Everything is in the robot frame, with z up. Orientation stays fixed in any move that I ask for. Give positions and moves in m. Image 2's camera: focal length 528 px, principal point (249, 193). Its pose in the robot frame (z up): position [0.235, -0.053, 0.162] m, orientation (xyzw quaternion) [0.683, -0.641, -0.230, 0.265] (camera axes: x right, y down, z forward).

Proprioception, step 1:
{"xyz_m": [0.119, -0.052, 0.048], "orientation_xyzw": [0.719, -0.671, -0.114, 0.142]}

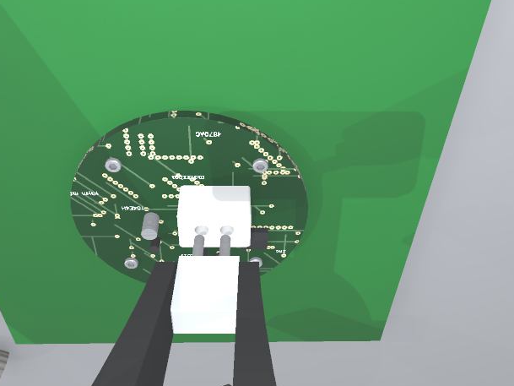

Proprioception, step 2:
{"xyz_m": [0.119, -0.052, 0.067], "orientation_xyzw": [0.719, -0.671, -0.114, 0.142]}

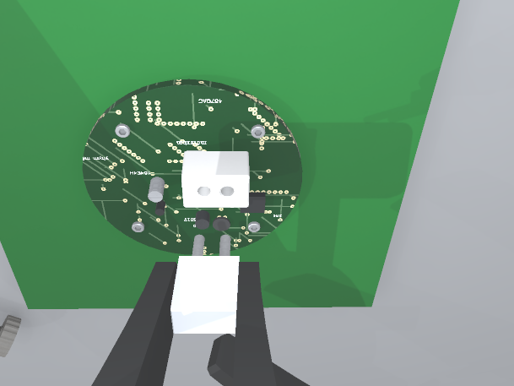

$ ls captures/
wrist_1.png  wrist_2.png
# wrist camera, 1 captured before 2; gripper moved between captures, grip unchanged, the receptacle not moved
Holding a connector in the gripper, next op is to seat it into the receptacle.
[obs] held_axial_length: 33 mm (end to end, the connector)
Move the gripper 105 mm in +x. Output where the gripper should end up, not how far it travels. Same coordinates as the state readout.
[0.224, -0.052, 0.067]
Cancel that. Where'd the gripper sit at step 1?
[0.119, -0.052, 0.048]
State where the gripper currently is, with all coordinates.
[0.119, -0.052, 0.067]
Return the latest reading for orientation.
[0.719, -0.671, -0.114, 0.142]
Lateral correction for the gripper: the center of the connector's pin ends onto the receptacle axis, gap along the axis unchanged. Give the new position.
[0.118, -0.053, 0.067]
